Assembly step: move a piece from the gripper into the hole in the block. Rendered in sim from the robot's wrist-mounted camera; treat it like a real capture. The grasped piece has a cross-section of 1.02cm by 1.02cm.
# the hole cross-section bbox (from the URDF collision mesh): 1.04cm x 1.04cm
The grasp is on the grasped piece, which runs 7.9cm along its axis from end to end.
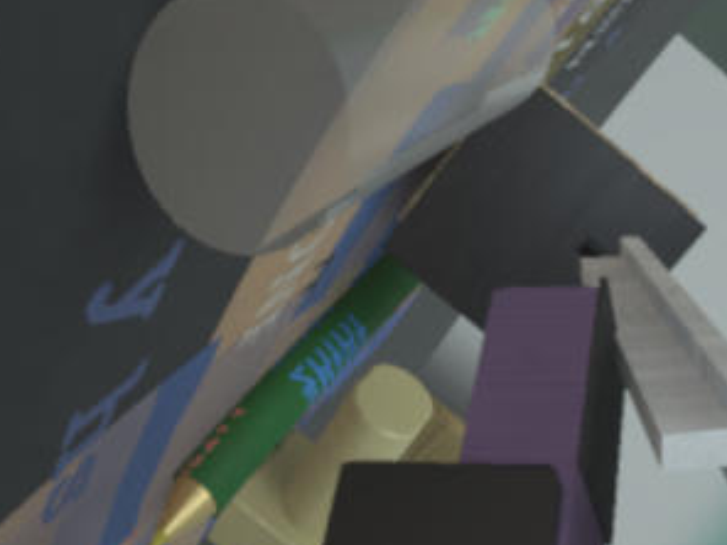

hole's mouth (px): (600, 260)
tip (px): (610, 266)
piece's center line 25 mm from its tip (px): (630, 302)
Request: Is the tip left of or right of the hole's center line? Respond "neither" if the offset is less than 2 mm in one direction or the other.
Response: right
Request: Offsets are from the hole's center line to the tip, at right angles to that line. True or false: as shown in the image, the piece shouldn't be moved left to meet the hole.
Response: False
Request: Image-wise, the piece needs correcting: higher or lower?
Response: Lower
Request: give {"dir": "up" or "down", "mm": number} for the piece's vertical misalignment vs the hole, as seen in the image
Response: {"dir": "up", "mm": 3.7}
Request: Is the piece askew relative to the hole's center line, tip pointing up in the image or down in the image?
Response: up
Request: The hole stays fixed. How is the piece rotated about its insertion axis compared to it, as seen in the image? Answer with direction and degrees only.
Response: counterclockwise 42 degrees
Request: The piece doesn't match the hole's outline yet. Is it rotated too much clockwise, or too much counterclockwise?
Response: It's rotated too much counterclockwise.
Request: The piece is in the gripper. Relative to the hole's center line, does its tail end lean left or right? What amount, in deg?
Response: 8° right
